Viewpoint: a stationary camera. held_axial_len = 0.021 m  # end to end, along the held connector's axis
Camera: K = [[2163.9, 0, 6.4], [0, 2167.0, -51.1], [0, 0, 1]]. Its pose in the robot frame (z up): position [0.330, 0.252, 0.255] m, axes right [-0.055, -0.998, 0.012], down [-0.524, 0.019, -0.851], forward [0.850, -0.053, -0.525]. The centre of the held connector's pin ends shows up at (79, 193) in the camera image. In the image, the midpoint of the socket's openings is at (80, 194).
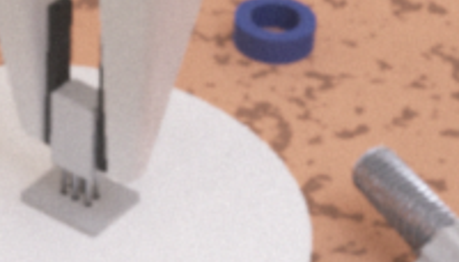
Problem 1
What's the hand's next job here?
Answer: It's lined up and straight, so slide it straight in.
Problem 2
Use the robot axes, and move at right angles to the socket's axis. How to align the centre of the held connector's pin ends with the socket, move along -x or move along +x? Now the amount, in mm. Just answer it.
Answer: 0.0 mm
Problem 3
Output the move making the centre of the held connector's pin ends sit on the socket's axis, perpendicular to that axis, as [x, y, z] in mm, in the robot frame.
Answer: [0.0, 0.0, 0.0]
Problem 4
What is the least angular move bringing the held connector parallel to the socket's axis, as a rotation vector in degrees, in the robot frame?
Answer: [0, 0, 0]
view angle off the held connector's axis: 52.1°
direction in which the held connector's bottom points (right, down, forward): [-0.01, 0.85, 0.52]
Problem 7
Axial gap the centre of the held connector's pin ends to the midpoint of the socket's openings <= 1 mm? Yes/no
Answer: yes
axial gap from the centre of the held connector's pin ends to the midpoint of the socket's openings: 0.2 mm
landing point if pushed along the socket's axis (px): (79, 194)
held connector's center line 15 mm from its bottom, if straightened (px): (82, 123)
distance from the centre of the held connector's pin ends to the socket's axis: 0.1 mm
